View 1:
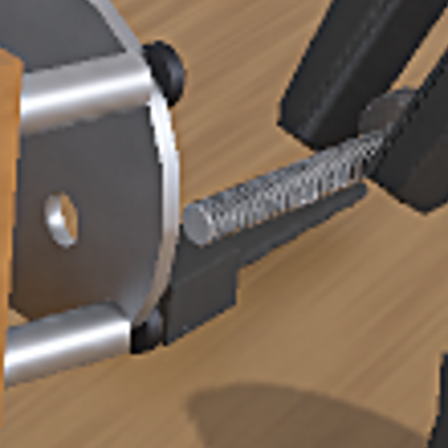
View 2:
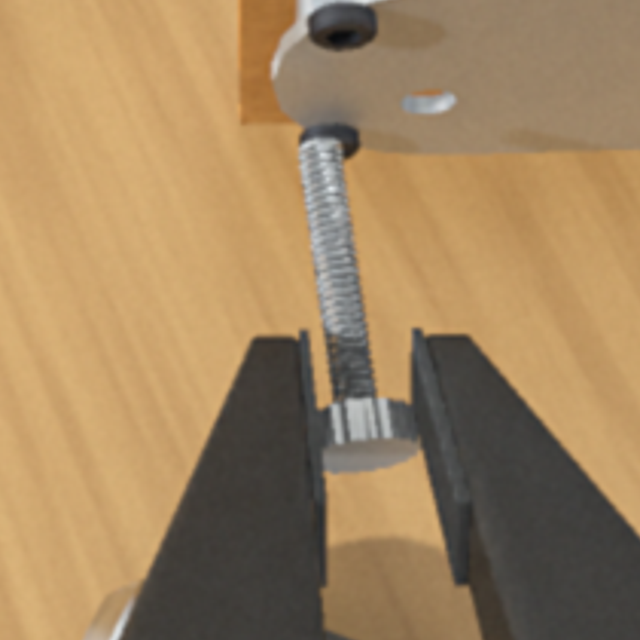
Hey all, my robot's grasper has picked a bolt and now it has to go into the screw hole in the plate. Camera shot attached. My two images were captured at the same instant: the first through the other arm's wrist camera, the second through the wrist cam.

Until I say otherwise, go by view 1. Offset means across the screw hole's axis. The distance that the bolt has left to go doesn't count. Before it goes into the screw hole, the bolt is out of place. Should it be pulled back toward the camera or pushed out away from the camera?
Pushed out
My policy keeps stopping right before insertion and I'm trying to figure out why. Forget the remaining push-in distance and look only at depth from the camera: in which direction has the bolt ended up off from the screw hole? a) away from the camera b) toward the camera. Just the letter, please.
b
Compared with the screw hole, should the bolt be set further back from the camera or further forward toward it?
Further back
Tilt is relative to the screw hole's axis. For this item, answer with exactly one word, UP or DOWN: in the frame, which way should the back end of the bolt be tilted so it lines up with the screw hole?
DOWN
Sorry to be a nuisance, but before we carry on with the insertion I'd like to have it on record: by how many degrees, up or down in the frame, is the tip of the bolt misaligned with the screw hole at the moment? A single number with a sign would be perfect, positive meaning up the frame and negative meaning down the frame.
-5.6°
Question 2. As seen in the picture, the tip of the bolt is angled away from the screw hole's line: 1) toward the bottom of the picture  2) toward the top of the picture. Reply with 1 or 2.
1
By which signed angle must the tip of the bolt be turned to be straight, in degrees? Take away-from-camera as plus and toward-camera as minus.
+1.8°
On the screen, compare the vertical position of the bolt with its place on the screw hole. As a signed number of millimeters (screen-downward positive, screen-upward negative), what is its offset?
+3.5 mm
